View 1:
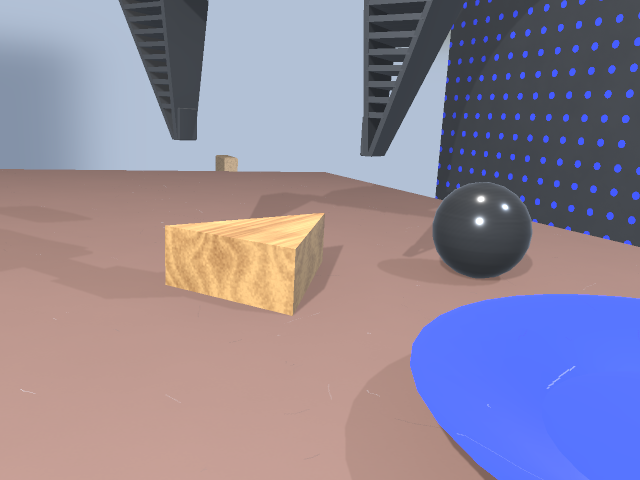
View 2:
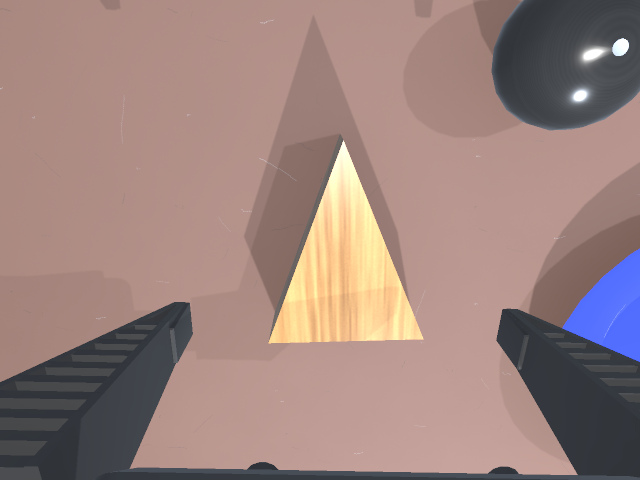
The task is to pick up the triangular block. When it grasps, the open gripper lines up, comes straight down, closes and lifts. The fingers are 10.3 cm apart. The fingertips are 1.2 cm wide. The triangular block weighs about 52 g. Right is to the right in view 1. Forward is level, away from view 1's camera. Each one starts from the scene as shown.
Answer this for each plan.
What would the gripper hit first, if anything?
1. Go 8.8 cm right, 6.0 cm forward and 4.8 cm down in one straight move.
The ball
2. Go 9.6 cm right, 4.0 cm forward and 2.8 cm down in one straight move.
Nothing
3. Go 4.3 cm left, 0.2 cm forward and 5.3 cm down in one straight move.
The triangular block
